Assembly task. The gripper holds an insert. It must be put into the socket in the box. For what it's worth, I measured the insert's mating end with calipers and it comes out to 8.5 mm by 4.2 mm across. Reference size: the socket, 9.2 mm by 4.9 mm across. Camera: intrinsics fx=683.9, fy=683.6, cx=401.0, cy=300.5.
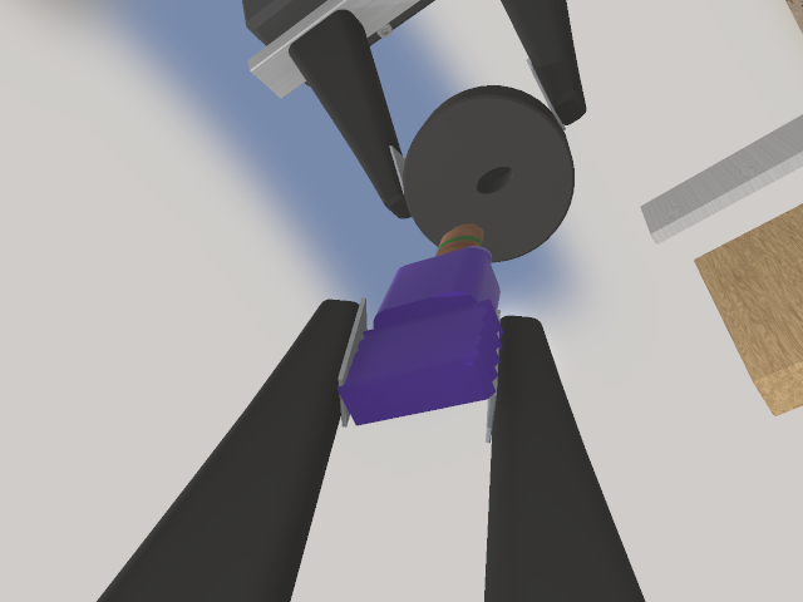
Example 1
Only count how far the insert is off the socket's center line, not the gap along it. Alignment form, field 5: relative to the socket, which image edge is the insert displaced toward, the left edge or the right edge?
Left edge

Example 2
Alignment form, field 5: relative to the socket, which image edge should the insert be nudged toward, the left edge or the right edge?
Right edge

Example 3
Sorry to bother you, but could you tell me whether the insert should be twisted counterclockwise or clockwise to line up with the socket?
Counterclockwise

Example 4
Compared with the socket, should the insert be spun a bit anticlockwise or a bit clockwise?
anticlockwise

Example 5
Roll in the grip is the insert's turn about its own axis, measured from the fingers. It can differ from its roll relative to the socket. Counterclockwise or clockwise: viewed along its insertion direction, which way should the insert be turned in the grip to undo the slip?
It should be turned clockwise in the grip.

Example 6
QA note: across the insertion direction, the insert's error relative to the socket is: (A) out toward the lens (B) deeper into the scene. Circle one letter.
B

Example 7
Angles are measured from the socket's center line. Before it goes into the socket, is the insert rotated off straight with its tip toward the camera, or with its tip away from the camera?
It's rotated with its tip toward the camera.

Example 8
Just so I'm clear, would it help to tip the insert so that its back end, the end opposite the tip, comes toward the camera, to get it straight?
Yes

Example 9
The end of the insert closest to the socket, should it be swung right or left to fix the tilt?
It should be swung left.
